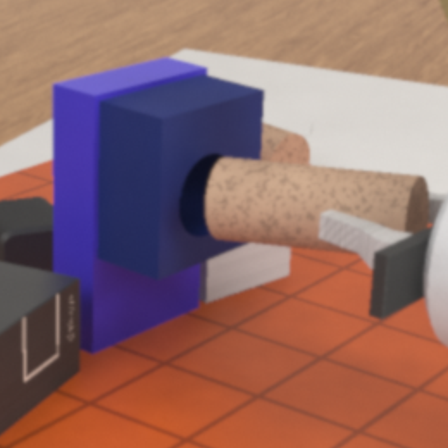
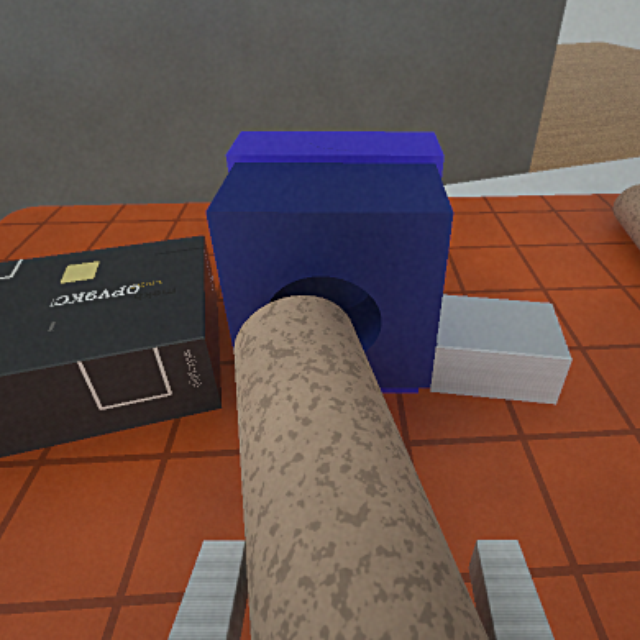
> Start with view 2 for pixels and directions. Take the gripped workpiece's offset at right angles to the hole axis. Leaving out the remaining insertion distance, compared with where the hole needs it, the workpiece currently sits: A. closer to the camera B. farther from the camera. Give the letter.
A
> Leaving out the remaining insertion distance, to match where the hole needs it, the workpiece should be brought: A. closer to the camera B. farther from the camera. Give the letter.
B
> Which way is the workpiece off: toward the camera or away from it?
Toward the camera, 2.6 mm.
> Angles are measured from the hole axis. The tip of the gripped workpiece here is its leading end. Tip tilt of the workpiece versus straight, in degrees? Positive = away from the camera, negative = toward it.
+7°
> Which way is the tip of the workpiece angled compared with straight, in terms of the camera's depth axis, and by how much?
Away from the camera, 7°
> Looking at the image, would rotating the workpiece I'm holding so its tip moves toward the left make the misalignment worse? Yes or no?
Yes
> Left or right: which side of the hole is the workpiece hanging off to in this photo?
left
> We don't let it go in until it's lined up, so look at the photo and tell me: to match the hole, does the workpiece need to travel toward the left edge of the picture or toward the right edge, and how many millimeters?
Toward the right edge, 6.7 mm
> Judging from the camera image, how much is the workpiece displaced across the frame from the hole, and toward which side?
6.7 mm toward the left
